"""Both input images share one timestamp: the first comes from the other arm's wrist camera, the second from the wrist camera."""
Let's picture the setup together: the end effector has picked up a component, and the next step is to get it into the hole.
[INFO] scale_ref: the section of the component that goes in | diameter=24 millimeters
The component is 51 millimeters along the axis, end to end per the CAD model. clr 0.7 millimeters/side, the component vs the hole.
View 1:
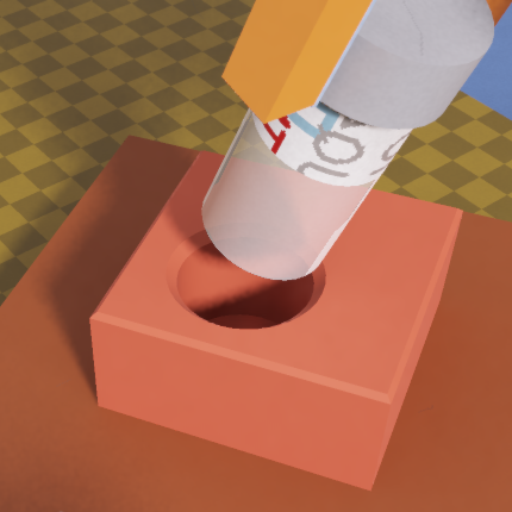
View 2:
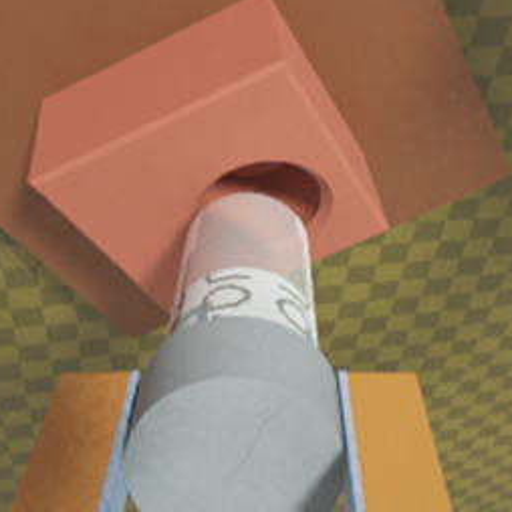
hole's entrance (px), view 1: (245, 273)
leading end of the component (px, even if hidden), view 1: (262, 230)
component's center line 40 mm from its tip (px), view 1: (365, 55)
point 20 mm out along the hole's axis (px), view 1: (250, 183)
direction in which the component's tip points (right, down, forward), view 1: [-0.28, 0.49, 0.83]
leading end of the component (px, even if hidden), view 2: (247, 245)
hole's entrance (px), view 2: (263, 212)
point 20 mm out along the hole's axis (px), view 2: (278, 296)
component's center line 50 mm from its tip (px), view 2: (235, 461)
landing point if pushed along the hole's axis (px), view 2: (243, 216)
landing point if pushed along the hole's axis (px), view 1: (260, 261)

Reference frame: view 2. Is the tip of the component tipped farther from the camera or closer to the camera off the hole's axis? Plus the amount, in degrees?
farther, 20°

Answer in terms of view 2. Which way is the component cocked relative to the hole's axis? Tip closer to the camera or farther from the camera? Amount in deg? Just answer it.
farther, 20°

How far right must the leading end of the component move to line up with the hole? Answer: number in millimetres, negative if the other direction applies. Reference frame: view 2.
+4

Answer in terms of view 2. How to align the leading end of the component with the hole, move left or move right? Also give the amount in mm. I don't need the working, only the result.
right, 4 mm

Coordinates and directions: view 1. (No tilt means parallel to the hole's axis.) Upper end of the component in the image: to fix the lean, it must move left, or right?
left

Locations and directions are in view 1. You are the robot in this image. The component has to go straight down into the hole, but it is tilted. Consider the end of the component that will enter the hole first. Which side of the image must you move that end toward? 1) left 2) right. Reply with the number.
2
